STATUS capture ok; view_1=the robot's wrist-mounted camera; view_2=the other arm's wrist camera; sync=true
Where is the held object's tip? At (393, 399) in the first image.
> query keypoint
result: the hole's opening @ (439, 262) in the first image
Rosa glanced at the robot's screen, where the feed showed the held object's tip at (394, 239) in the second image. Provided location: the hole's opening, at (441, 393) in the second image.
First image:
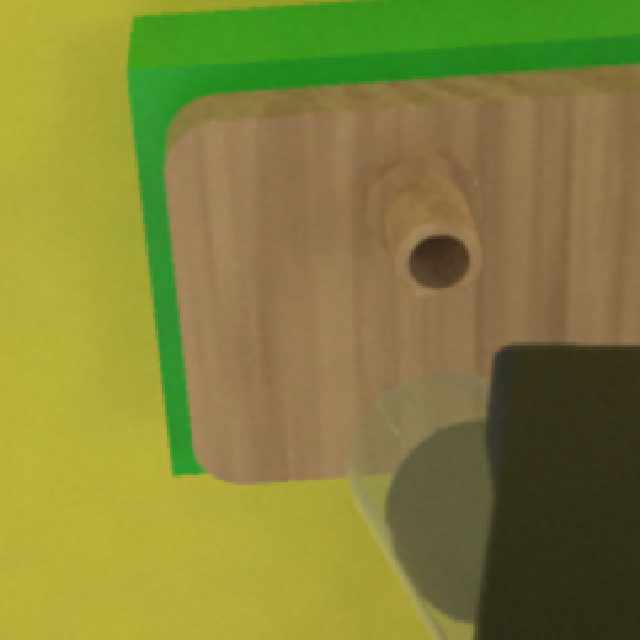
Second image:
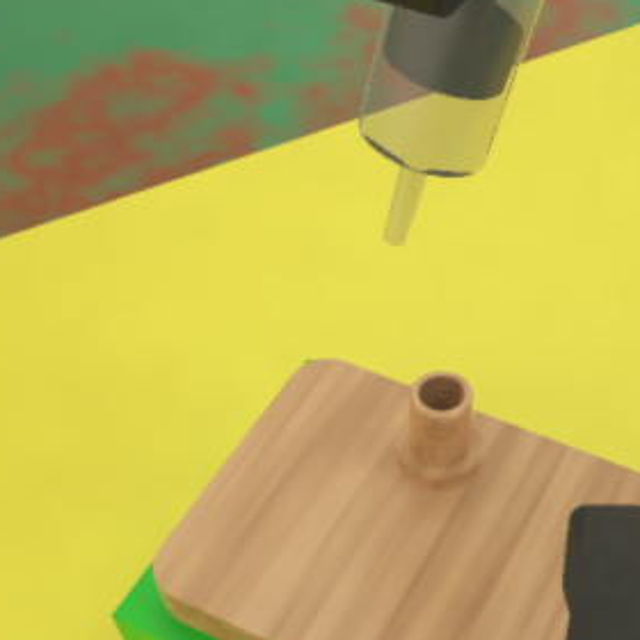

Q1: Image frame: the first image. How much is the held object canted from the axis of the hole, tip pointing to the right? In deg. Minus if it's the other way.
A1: -12
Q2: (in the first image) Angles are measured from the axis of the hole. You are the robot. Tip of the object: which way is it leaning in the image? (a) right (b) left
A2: b
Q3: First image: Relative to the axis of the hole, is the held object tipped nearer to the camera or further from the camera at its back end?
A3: nearer
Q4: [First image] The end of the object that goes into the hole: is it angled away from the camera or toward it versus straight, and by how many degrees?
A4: Away from the camera, 11°
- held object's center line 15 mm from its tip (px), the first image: (440, 462)
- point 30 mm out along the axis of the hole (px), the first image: (484, 423)
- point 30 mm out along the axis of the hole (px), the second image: (449, 233)
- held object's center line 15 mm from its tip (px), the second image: (425, 134)
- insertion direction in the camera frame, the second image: [-0.01, 0.55, 0.84]
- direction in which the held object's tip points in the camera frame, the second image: [-0.26, 0.63, 0.73]
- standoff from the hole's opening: 25.8 mm
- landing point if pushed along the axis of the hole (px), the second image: (395, 373)
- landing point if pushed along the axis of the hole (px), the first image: (367, 264)
